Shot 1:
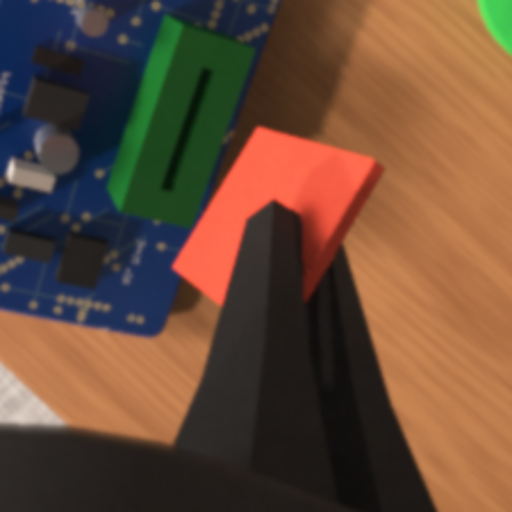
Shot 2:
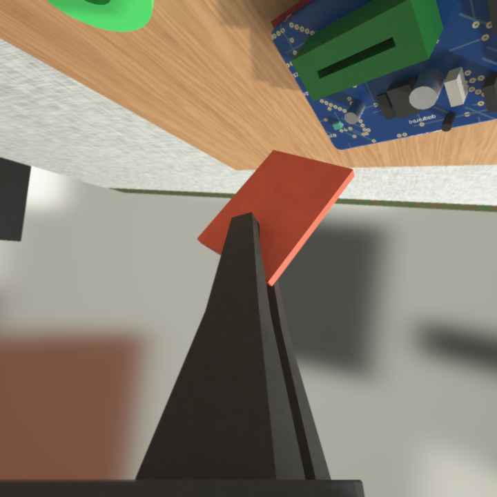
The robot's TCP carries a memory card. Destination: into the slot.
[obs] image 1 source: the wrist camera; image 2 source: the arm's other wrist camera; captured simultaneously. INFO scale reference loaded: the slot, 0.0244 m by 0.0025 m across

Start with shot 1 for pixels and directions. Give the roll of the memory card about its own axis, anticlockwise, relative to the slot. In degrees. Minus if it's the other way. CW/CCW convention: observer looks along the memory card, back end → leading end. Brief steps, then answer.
Across its leading end, its midline runs from (177, 270) to (262, 130)
Matched to the slot, that would run from (198, 278) to (242, 121)
So it's rolled about 17° clockwise
Final answer: -17
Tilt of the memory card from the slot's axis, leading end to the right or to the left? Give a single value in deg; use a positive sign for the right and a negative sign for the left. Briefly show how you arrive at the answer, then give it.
Leading end at (220, 200)
30 mm back along its center line: (319, 249)
If it were straight, that would be at (298, 288)
The difference has a component of 22.9 px to the right
At about 8.08 px/mm, that's 22.9 / 8.08 = 2.8 mm
Its back end leans asin(2.8 / 30) = 5° that way, so its leading end points to the left
Final answer: -5
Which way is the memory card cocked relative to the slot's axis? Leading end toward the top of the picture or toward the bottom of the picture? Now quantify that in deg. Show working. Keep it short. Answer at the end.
Leading end at (220, 200)
30 mm back along its center line: (319, 249)
If it were straight, that would be at (298, 288)
The difference has a component of 32.9 px toward the top of the picture
At about 7.72 px/mm, that's 32.9 / 7.72 = 4.3 mm
Its back end leans asin(4.3 / 30) = 8° that way, so its leading end points toward the bottom of the picture
Final answer: 8° down
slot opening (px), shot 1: (187, 130)
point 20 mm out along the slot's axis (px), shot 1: (219, 163)
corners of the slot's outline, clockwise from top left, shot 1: (202, 67), (214, 70), (172, 192), (160, 189)
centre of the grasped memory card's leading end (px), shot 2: (311, 161)
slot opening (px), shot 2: (351, 60)
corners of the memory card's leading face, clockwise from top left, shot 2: (273, 149), (353, 168), (355, 175), (276, 155)
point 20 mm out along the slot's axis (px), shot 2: (323, 105)
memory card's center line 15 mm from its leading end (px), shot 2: (275, 205)
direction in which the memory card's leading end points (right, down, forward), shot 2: [0.61, -0.76, 0.24]
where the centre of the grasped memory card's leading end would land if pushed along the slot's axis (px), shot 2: (363, 72)
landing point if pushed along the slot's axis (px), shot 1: (161, 132)
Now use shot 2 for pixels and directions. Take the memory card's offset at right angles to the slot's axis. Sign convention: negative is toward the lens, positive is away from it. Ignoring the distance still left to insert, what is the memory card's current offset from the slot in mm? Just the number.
1.3
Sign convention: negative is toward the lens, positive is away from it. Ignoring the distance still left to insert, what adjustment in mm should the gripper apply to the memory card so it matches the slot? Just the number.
-1.3
